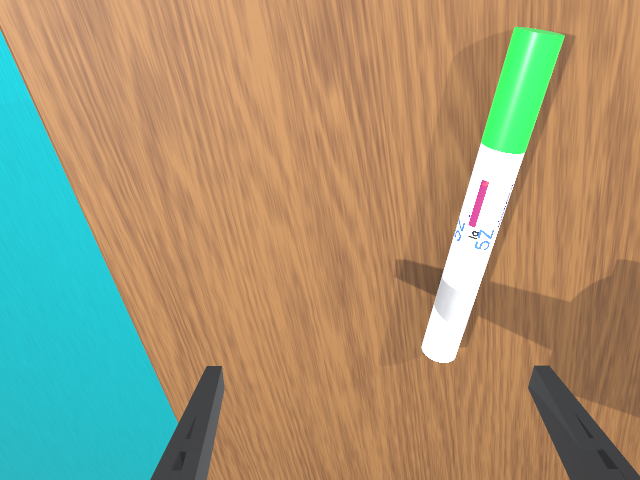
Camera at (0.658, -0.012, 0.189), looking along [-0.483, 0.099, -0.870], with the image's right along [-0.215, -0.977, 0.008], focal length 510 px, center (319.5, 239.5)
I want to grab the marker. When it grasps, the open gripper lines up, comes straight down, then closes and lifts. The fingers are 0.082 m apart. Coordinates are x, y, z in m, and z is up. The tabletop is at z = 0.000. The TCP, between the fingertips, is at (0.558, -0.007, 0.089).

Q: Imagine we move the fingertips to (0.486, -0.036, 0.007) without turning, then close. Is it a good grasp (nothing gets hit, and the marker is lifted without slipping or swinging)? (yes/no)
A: yes
